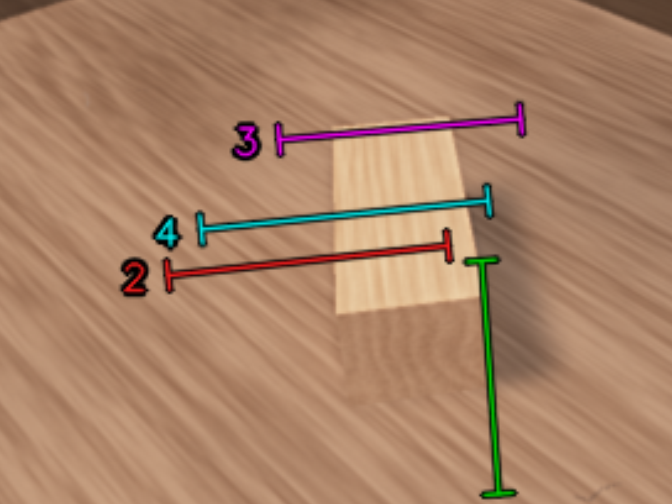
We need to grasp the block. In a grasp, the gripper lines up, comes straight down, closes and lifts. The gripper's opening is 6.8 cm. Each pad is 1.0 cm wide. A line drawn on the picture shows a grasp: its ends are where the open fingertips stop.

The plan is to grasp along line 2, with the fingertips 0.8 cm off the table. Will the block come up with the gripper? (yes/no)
no
